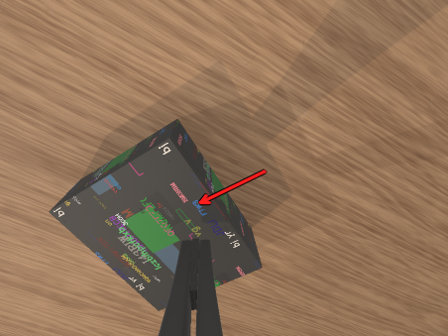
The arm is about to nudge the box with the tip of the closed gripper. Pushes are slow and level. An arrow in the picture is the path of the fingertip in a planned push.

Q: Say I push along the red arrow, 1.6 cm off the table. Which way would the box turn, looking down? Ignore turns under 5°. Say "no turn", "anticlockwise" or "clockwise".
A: no turn

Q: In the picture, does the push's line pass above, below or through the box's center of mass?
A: Through it

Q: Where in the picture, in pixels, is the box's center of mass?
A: (167, 221)

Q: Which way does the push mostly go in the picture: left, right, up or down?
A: left

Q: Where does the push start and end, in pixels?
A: From (264, 171) to (200, 202)
